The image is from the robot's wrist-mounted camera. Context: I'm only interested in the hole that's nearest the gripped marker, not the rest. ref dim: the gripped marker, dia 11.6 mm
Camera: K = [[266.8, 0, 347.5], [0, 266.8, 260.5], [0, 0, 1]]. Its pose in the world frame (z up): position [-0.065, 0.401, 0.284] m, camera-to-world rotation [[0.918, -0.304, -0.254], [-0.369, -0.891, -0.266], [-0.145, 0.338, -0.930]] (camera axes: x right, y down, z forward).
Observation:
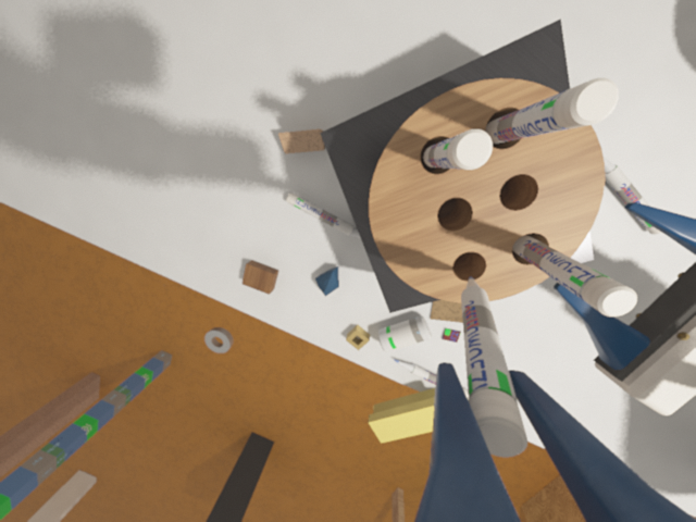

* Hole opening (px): (469, 266)
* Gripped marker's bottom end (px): (470, 277)
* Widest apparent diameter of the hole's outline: 34 px
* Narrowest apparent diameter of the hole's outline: 29 px
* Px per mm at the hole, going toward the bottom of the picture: 1.6
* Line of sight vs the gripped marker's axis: 21 degrees
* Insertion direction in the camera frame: [0.14, -0.34, 0.93]
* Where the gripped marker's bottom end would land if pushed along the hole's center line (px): (467, 272)
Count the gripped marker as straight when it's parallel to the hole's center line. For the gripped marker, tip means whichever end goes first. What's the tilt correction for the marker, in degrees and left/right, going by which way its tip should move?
12° left
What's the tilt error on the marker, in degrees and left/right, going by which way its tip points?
12° right
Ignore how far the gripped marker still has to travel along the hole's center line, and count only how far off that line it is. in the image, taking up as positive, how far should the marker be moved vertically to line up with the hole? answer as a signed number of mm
+4.0 mm
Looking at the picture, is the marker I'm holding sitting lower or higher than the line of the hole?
lower
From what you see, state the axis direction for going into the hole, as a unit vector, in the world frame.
[0.00, 0.00, -1.00]
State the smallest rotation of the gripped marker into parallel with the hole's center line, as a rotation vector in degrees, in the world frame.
[5, 11, 0]
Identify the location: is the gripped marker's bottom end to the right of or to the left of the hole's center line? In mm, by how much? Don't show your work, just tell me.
0.5 mm left
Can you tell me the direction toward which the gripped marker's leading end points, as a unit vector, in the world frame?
[0.19, -0.09, -0.98]
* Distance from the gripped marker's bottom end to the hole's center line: 4.0 mm
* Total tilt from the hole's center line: 12 degrees
